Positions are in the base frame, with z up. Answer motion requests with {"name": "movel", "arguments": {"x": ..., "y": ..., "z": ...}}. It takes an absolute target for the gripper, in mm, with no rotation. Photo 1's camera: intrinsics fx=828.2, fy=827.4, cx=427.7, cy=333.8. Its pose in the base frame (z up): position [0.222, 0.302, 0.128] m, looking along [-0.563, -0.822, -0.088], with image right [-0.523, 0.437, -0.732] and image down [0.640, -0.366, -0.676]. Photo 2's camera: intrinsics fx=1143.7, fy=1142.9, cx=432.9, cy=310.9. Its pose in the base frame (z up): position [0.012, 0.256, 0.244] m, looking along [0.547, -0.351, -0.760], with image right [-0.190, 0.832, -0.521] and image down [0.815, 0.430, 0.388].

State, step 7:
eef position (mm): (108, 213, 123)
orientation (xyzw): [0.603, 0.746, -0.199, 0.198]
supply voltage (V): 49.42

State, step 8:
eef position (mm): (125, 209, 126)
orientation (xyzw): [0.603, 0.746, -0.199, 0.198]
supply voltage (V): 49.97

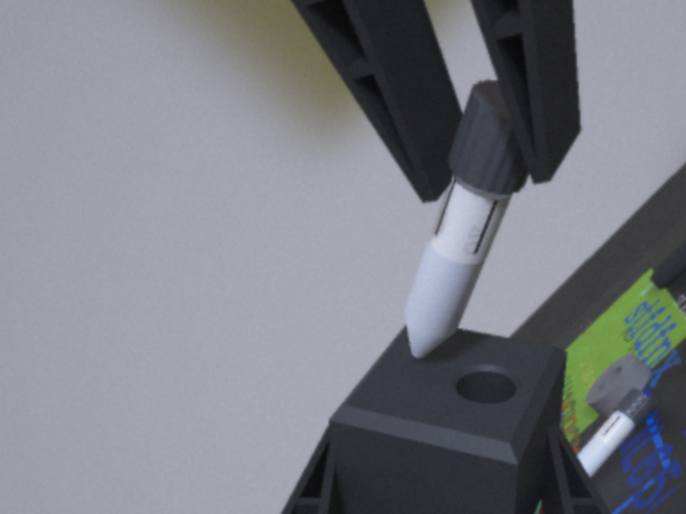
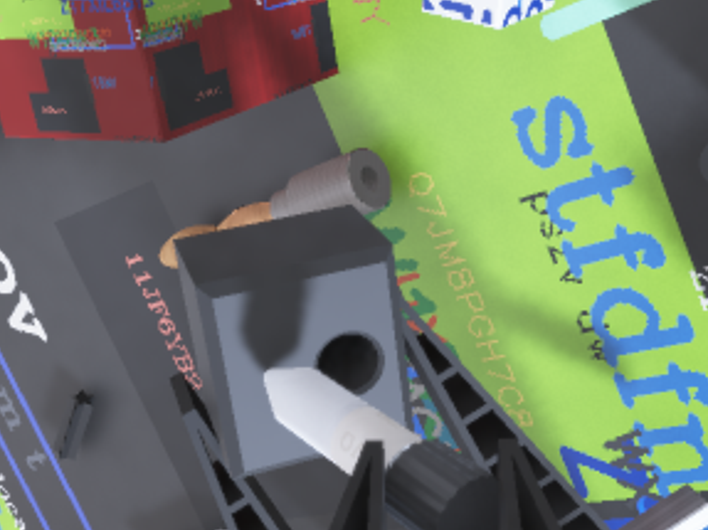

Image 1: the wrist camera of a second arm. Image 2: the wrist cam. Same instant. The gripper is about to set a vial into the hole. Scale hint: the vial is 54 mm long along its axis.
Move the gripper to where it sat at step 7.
{"name": "movel", "arguments": {"x": 108, "y": 213, "z": 123}}
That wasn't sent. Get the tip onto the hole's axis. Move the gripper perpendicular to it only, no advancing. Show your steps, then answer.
Now at (125, 209, 126)
Move by (-1, 9, -11)
x: 125 - 1 = 124
y: 209 + 9 = 218
z: 126 - 11 = 115
=> {"name": "movel", "arguments": {"x": 124, "y": 218, "z": 115}}
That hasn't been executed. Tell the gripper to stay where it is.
{"name": "movel", "arguments": {"x": 125, "y": 209, "z": 126}}
